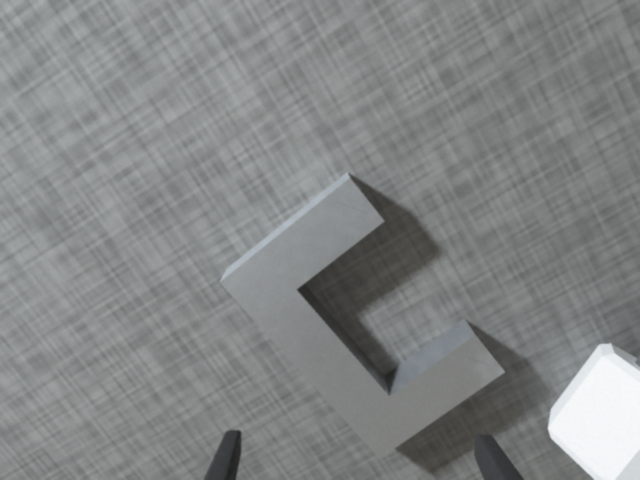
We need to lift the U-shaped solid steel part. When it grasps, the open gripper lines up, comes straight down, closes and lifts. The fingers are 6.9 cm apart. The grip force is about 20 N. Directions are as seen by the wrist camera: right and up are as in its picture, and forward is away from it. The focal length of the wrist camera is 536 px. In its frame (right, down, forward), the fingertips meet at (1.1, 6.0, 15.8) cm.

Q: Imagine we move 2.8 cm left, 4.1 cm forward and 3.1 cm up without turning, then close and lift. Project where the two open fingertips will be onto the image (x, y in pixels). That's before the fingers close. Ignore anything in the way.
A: (182, 317) and (368, 321)

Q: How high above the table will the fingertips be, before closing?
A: 2.3 cm

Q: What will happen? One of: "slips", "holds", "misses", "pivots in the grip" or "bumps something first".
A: misses

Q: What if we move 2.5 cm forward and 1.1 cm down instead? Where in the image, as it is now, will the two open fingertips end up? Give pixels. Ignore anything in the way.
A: (252, 446) and (453, 450)

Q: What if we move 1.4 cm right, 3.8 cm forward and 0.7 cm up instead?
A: (294, 382) and (482, 386)

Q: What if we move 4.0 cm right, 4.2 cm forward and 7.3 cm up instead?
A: (365, 201) and (549, 205)
